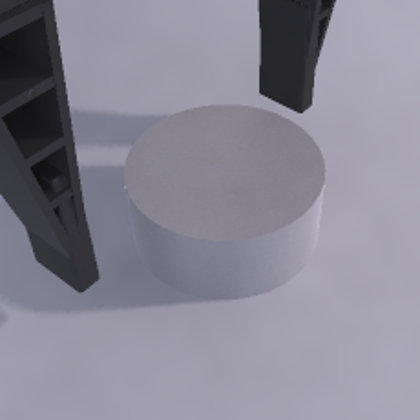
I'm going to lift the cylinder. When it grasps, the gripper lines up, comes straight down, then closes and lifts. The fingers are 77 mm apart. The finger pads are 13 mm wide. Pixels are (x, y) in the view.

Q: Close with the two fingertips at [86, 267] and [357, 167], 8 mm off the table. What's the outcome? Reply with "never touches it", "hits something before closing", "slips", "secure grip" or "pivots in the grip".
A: secure grip
